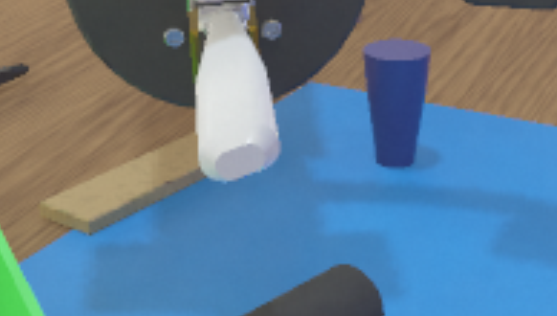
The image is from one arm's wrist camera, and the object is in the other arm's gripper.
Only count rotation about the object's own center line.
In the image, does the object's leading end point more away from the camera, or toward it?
toward

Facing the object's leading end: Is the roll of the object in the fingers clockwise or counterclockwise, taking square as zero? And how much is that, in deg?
16 degrees counterclockwise

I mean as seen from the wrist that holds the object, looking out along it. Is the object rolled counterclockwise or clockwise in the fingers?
clockwise

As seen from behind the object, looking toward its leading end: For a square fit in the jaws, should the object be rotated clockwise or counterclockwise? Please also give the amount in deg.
16 degrees counterclockwise

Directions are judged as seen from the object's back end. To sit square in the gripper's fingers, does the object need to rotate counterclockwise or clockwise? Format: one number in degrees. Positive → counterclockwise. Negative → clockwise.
16
